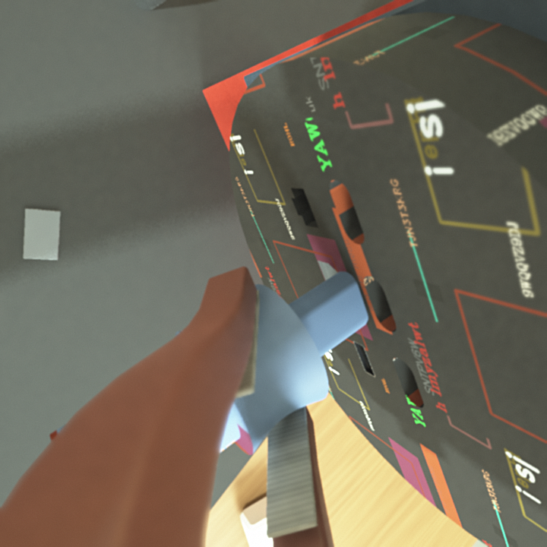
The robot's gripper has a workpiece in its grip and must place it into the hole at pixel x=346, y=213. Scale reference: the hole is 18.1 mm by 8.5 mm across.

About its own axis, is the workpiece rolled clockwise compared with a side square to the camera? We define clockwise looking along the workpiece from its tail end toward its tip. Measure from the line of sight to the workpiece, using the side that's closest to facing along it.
Yes
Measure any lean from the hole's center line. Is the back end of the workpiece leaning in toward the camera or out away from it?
toward
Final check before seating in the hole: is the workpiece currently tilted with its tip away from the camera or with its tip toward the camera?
It is tilted with its tip 5° away from the camera.
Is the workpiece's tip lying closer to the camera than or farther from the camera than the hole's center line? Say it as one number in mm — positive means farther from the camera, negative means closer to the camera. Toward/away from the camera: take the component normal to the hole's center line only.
+19
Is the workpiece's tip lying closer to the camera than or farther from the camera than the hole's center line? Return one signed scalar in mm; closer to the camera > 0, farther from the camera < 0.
-19
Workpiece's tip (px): [353, 297]
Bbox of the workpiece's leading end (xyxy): [339, 271, 368, 322]
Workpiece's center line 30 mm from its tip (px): [270, 354]
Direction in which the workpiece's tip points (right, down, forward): [0.79, -0.47, 0.40]
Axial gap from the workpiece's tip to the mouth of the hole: 2 mm
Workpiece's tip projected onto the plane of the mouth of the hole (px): [359, 293]
